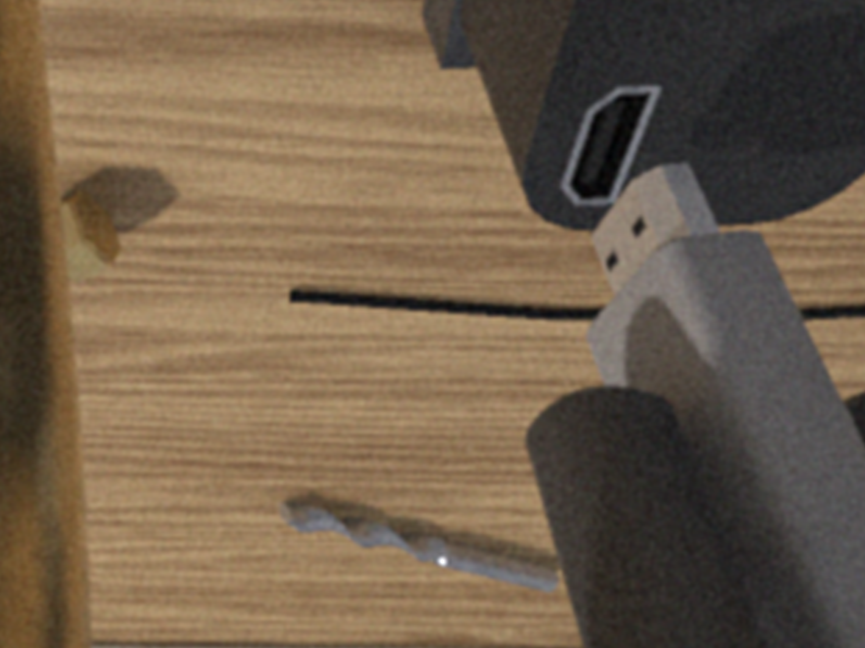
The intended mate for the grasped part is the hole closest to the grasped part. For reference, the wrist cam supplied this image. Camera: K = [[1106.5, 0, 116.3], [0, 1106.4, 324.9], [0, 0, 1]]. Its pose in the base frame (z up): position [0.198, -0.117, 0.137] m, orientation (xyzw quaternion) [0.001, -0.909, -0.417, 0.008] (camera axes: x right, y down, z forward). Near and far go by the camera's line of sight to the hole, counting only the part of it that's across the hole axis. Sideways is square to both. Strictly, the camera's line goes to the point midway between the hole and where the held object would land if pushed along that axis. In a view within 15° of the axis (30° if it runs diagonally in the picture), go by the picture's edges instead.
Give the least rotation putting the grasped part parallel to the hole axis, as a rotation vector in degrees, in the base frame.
[13, 8, 0]

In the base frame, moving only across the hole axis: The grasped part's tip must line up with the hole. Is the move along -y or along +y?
+y

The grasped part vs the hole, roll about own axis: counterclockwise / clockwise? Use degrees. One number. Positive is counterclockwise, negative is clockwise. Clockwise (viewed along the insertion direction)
-2

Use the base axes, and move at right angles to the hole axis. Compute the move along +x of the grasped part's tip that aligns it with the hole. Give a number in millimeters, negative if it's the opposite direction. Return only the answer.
-1.8

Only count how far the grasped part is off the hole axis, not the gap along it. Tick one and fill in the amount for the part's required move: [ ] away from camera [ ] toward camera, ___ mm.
Away from camera, 3.2 mm

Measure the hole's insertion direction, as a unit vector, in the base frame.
[0.00, 0.00, -1.00]

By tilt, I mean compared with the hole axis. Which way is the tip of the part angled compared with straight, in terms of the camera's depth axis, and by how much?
Toward the camera, 15°

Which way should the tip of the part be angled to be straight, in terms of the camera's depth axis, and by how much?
Away from the camera, 15°

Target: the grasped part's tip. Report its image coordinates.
[631, 205]

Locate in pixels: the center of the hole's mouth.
[605, 148]

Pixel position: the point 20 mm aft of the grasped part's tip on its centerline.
[710, 389]

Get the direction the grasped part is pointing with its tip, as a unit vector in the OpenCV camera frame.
[-0.14, -0.88, 0.46]

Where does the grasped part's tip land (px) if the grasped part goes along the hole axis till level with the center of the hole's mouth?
[596, 129]

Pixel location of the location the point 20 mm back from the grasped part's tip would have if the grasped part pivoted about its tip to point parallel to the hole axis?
[704, 364]
